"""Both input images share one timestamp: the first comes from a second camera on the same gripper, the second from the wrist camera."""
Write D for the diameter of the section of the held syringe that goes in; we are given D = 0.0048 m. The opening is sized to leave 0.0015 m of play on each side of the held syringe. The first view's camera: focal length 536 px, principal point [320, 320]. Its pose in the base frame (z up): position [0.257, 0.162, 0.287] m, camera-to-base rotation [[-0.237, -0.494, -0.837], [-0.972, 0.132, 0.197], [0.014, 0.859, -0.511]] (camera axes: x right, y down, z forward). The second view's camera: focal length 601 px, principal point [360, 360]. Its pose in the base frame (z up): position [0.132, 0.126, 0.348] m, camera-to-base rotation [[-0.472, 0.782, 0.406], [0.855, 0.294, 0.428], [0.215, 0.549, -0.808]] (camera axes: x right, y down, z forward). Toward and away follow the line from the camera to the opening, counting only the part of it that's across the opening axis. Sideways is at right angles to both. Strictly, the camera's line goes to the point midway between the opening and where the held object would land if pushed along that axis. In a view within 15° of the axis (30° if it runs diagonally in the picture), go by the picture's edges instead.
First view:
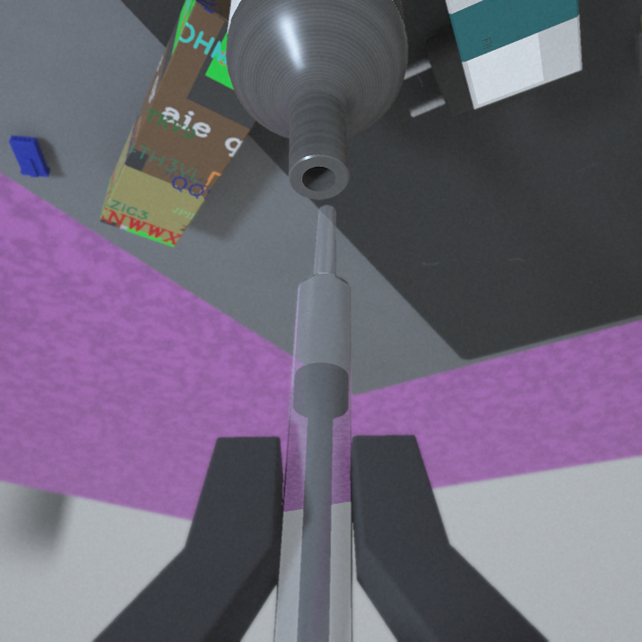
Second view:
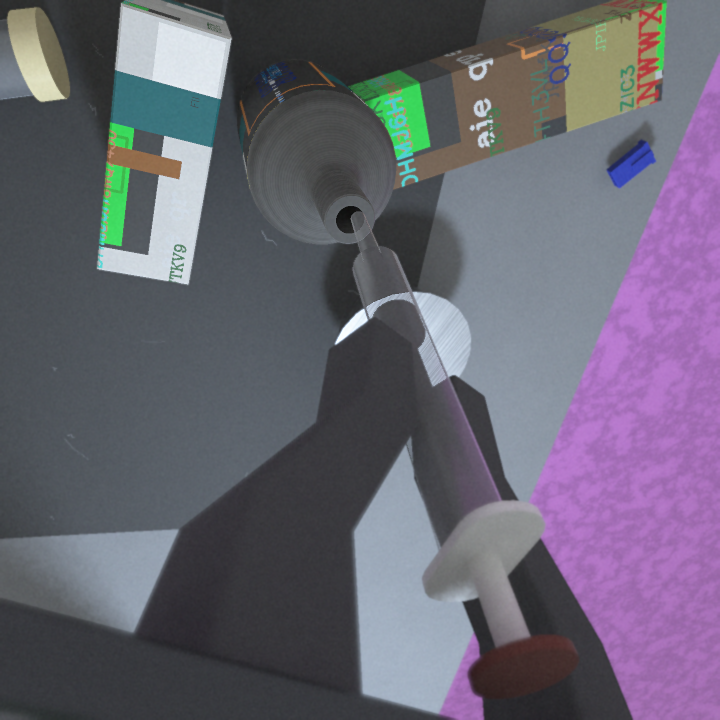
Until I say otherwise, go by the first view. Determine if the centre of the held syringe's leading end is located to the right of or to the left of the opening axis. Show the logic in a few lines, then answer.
Leading end at [327, 211], opening at [318, 179]
Gap along the axis ≈ 7.5 mm
Pushed straight in, it lands at [326, 187]
Its miss has a component of 7.4 px to the right
Scale that way ≈ 4.27 px/mm
Offset = 7.4 / 4.27 = 1.7 mm
Final answer: right
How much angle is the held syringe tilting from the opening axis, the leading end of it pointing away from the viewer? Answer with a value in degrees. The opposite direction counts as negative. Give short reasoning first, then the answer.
If it were straight, the held syringe would be seen about 48° from end-on
It's seen about 41° from end-on
Its rear end leans 48 - 41 = 7° toward the viewer, so its leading end points away from the viewer
Final answer: 7
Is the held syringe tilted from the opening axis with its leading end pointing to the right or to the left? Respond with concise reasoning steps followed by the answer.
Leading end at [327, 211]
50 mm back along its center line: [320, 406]
If it were straight, that would be at [332, 419]
The difference has a component of 11.5 px to the left
At about 5.65 px/mm, that's 11.5 / 5.65 = 2.0 mm
Its rear end leans asin(2.0 / 50) = 2° that way, so its leading end points to the right
Final answer: right
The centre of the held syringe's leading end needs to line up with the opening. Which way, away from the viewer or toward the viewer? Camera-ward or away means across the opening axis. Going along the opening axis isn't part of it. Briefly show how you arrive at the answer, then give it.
The first view: leading end at [327, 211], opening at [318, 179]
The second view: leading end at [358, 218], opening at [350, 219]
Let g be the gap along the axis, d the offset away from the first view's camera, and s the offset to the right in the first view
s ≈ 1.7 mm
In the first view it looks 7.2 mm out along the axis: 0.7 g + 0.71 d - 0.01 s = 7.2
In the second view it looks 2.0 mm across the axis (right is positive): 0.93 d - 0.36 s = 2.0
Solving: g = 7.5 mm, d = 2.8 mm
Final answer: toward
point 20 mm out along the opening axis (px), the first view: [320, 247]
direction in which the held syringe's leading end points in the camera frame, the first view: [0.03, -0.80, 0.60]
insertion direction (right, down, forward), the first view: [-0.01, -0.86, 0.51]
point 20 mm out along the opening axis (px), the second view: [366, 249]
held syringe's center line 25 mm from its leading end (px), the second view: [376, 269]
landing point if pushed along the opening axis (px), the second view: [352, 208]
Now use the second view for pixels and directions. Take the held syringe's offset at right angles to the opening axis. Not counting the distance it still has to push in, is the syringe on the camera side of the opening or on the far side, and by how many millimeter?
On the camera side, 2.6 mm.
